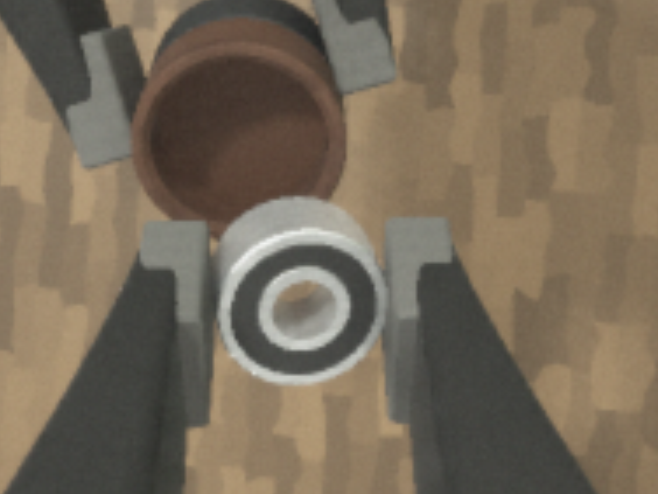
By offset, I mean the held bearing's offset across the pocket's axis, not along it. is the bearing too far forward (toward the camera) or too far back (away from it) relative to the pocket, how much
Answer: too far back, 14.5 mm
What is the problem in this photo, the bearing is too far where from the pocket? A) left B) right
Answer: B
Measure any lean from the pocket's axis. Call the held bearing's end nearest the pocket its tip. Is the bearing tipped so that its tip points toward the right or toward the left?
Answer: Its tip points toward the left.
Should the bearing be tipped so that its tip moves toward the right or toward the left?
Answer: Its tip should move toward the right.
